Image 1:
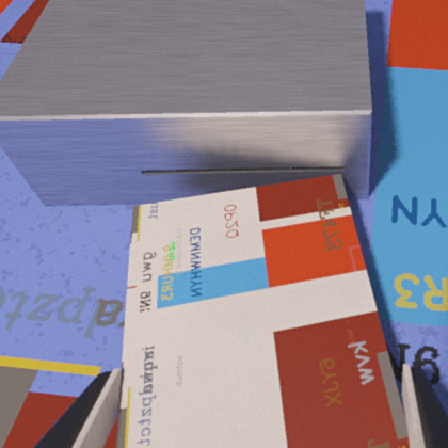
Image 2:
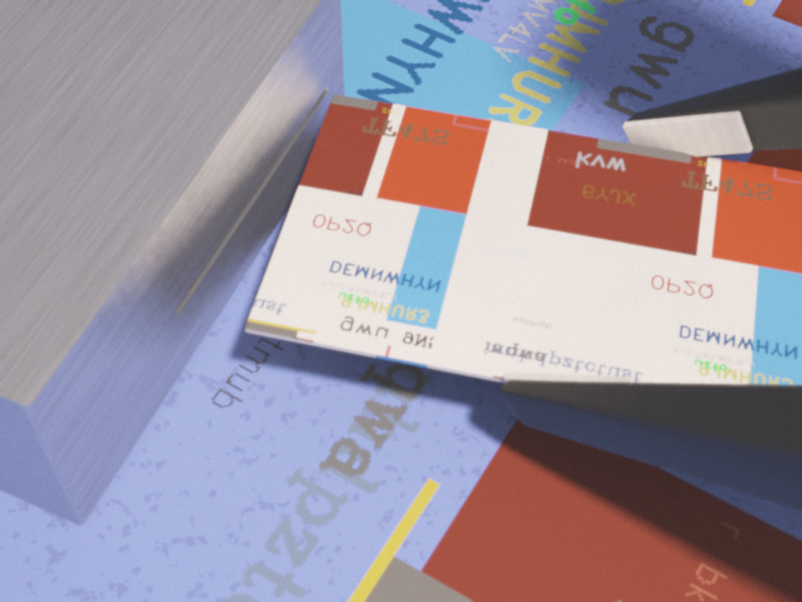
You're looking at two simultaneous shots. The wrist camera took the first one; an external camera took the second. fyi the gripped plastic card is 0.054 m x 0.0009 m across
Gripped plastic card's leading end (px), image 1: (240, 189)
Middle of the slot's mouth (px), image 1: (243, 170)
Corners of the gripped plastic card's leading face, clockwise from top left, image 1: (138, 204), (335, 173), (335, 176), (139, 206)
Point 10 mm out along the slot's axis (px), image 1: (238, 201)
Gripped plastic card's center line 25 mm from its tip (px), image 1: (248, 275)
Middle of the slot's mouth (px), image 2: (257, 192)
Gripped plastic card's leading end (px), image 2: (292, 204)
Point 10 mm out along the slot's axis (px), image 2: (310, 211)
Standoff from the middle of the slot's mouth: 6.6 mm
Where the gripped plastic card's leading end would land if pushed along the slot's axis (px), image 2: (257, 191)
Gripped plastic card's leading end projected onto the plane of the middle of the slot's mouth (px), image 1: (243, 170)

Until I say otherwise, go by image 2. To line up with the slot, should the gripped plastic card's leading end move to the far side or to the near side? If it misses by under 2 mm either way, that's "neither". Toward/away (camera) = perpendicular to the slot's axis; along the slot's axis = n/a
neither

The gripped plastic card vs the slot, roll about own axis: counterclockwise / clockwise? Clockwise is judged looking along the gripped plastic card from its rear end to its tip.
Clockwise

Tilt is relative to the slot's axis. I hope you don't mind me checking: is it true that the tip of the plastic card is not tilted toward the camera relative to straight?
No

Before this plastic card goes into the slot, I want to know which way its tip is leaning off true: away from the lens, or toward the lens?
Toward the lens

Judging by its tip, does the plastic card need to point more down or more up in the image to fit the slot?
up

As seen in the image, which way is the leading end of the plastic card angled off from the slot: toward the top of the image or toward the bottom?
bottom

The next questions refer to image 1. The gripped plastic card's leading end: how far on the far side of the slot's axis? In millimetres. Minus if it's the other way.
-0.2

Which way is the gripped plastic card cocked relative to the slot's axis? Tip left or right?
Left

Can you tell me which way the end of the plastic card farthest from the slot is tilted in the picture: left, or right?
Right
